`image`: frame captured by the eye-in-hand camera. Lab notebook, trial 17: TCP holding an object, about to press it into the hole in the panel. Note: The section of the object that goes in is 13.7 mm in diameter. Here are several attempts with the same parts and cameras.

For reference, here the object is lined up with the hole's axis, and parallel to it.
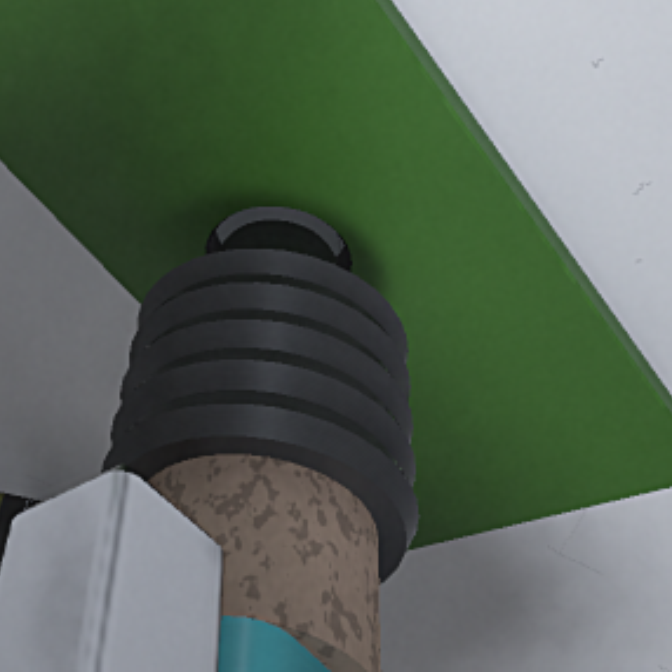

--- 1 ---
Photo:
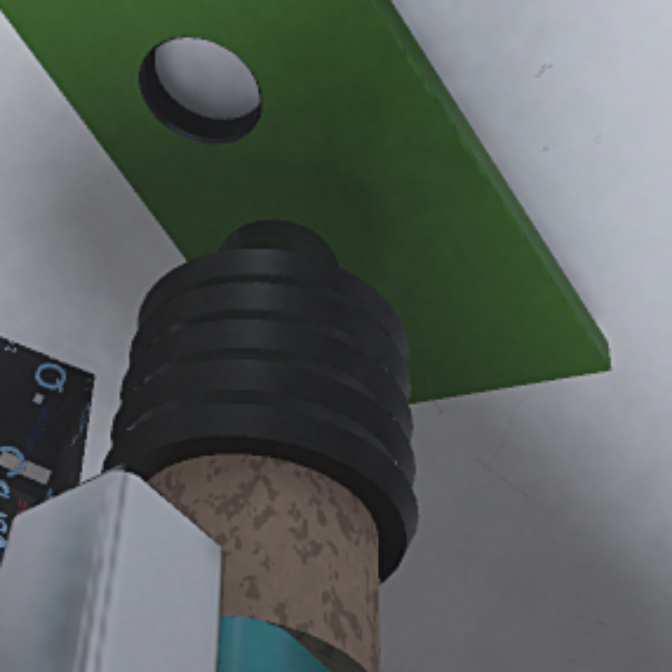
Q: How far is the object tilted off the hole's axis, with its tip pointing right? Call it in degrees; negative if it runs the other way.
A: -9.9
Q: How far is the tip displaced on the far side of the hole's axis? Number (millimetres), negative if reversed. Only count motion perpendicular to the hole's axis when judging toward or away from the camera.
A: 4.7
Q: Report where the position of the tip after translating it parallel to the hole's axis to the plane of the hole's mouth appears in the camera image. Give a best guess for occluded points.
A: [305, 168]

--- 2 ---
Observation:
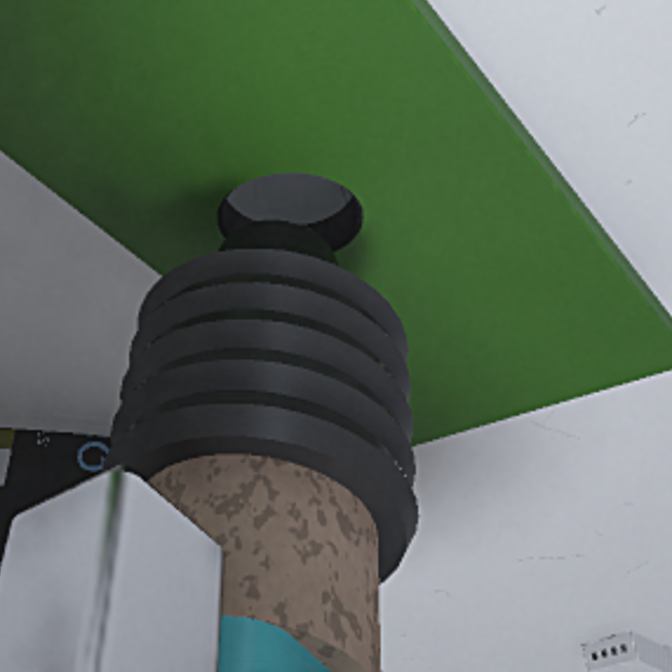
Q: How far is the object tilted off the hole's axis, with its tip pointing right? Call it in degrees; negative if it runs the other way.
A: 5.3
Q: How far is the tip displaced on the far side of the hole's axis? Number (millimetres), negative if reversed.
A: 3.4
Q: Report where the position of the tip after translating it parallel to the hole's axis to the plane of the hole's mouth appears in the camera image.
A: [277, 237]

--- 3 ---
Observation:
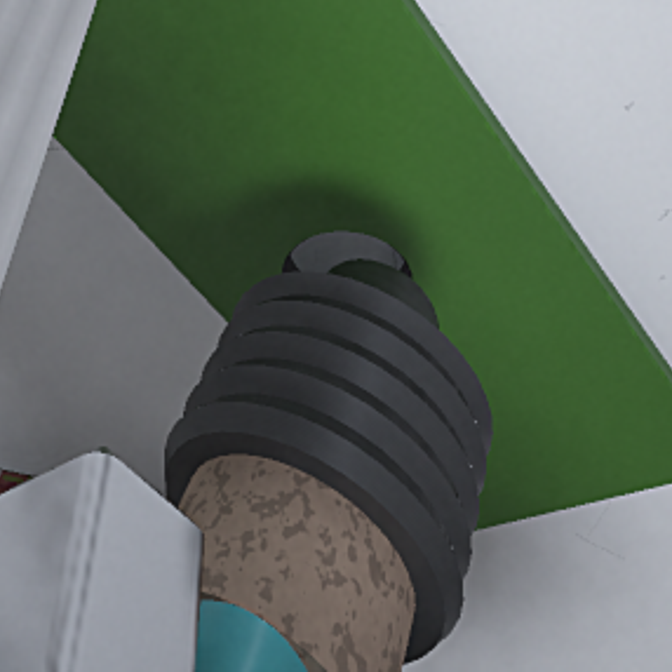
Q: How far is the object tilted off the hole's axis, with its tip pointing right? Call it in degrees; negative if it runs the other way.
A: 17.7
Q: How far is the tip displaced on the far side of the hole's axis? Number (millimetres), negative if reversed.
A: -9.5
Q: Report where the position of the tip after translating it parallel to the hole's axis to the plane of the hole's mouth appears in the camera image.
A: [377, 226]

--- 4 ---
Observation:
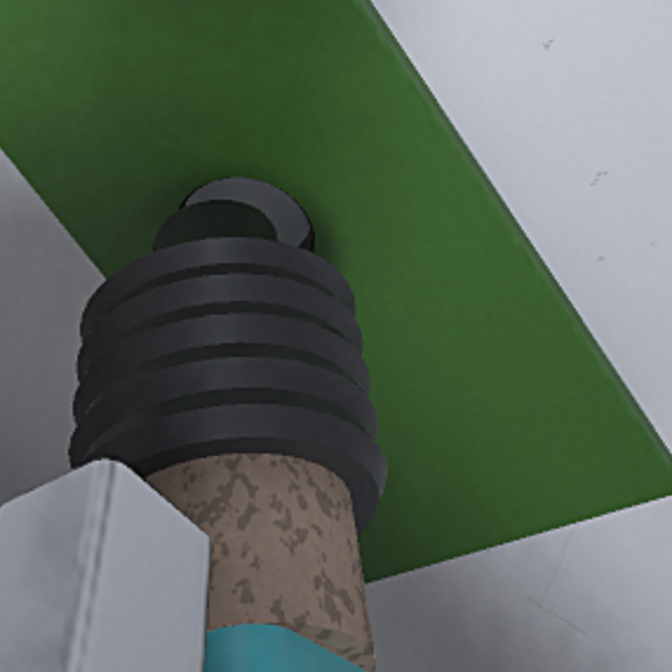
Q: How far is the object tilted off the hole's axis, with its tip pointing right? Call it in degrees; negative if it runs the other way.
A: -13.6
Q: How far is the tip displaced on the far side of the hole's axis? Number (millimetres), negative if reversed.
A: -3.3
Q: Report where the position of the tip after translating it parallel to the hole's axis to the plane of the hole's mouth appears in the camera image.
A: [222, 207]

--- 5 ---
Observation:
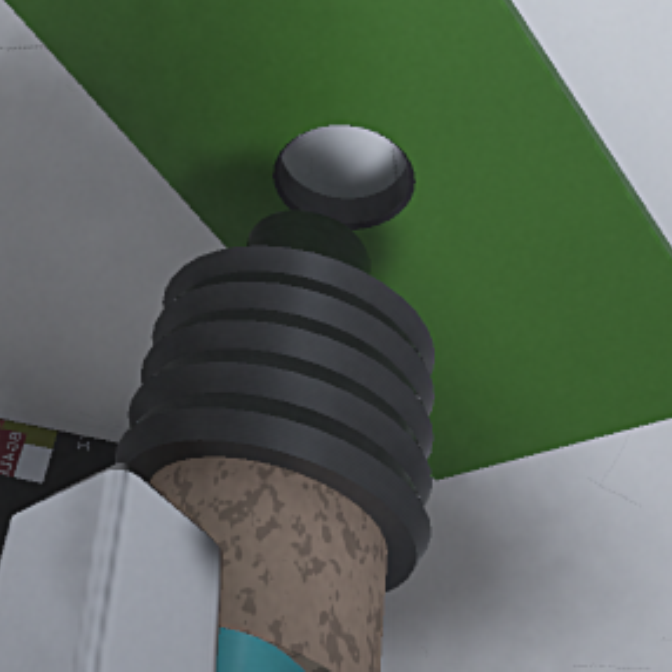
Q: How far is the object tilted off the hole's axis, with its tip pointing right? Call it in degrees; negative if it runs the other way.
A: 6.0
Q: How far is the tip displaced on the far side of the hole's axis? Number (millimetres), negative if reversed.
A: 2.6
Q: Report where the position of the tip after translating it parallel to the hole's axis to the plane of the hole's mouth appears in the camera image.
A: [311, 193]

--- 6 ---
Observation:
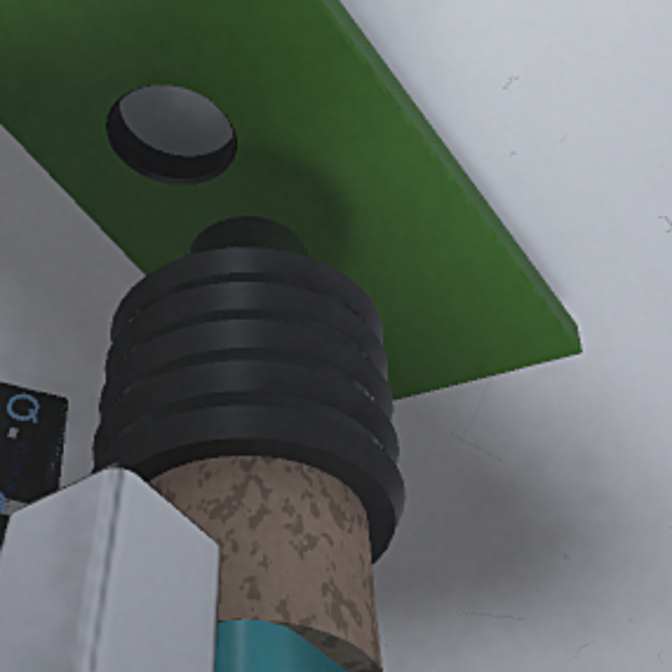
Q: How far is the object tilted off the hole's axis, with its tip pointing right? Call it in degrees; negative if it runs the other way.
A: -7.6
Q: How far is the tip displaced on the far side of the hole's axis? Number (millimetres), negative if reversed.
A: 2.4
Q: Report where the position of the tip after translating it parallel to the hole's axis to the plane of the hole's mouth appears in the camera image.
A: [261, 172]

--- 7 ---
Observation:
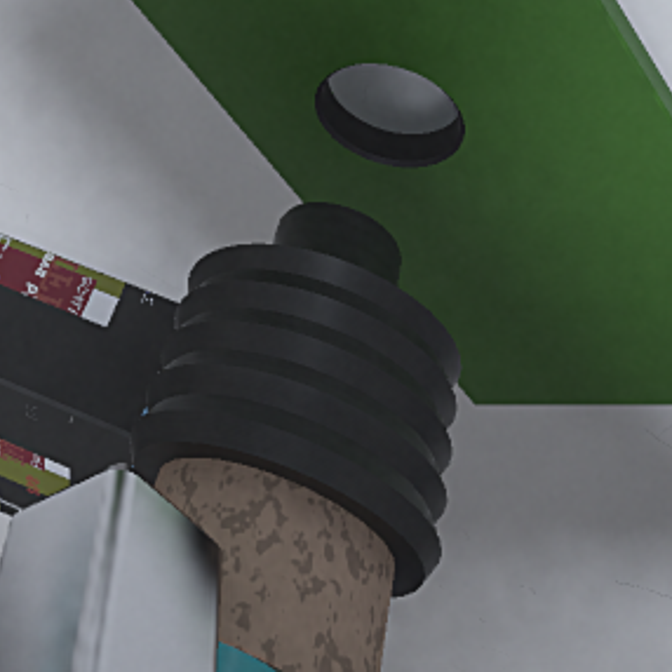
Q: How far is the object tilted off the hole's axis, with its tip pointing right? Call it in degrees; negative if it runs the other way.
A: 0.2
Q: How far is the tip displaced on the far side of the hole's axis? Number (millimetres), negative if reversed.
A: 9.9
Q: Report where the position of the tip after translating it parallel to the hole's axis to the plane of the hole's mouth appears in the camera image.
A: [357, 165]
